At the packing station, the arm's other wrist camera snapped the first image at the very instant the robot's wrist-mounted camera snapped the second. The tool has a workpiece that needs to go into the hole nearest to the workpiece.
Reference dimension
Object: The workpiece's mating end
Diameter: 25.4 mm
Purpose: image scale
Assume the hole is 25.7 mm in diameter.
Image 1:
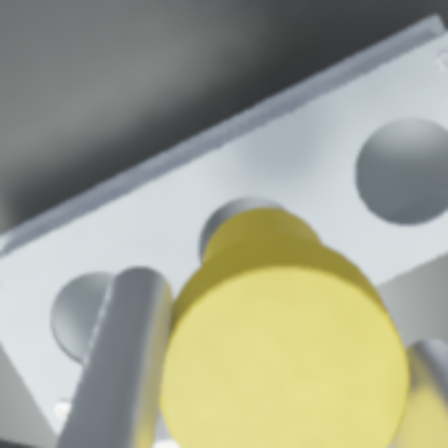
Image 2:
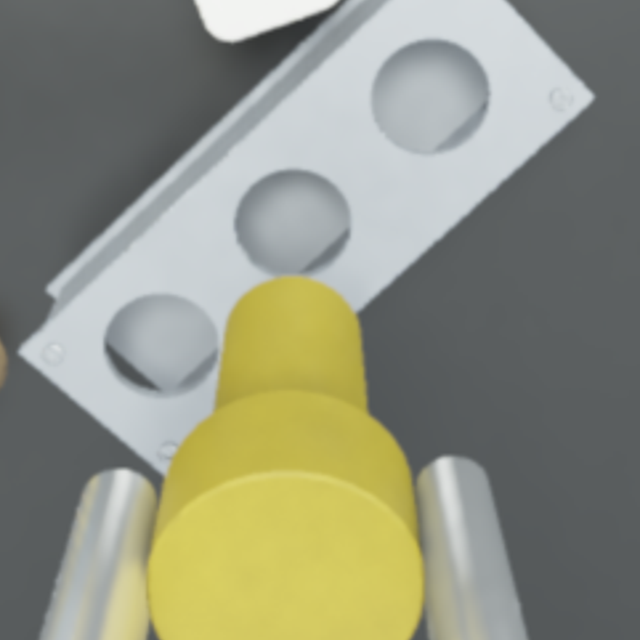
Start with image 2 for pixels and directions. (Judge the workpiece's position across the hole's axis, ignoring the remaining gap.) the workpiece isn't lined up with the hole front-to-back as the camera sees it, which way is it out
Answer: back, away from the camera
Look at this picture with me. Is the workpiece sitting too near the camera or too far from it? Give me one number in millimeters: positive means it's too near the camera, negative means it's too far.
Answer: -7.4 mm
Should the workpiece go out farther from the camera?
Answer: No
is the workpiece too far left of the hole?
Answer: yes
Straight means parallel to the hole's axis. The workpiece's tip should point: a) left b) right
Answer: a
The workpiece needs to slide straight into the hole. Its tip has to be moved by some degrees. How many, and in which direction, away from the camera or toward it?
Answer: 2 degrees, away from the camera.
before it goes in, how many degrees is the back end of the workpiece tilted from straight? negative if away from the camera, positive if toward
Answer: -2°
